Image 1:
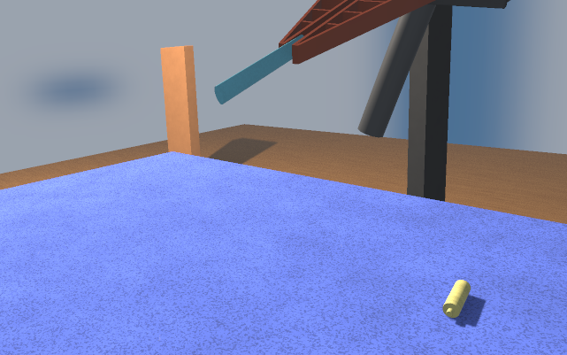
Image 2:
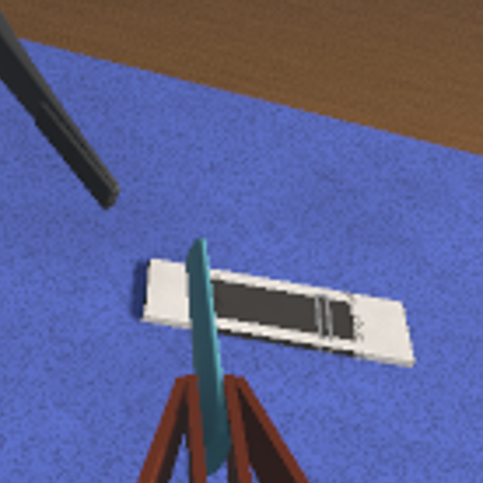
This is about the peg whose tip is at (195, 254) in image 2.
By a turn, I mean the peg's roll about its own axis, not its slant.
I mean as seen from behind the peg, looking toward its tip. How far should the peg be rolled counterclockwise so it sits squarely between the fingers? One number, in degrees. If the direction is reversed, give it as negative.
19
